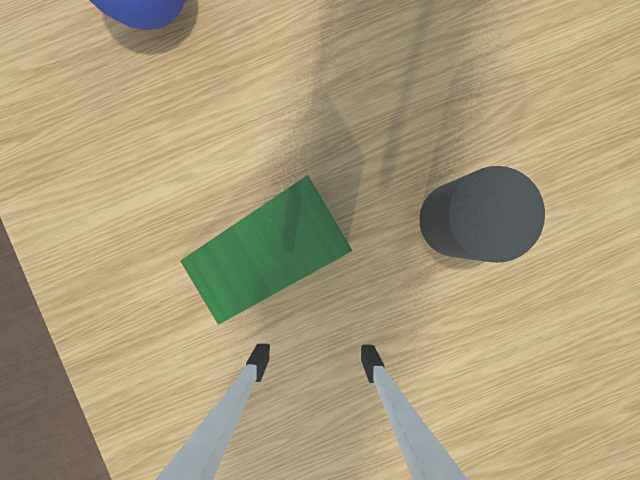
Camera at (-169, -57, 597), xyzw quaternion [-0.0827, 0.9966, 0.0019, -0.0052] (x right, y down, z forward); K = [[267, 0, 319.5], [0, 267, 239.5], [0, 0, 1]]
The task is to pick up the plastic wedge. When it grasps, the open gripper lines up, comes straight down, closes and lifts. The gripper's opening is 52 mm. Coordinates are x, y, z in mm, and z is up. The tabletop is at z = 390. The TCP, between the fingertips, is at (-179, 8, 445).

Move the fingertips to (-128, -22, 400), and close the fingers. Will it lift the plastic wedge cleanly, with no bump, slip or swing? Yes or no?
No

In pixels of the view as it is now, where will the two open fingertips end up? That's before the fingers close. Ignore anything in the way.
(218, 275) and (289, 276)

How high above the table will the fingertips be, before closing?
10 mm

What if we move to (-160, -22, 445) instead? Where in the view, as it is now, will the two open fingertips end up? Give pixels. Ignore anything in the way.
(246, 296) and (338, 297)

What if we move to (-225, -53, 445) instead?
(367, 261) and (457, 262)

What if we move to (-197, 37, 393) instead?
(299, 365) and (367, 366)

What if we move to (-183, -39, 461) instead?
(287, 276) and (389, 277)
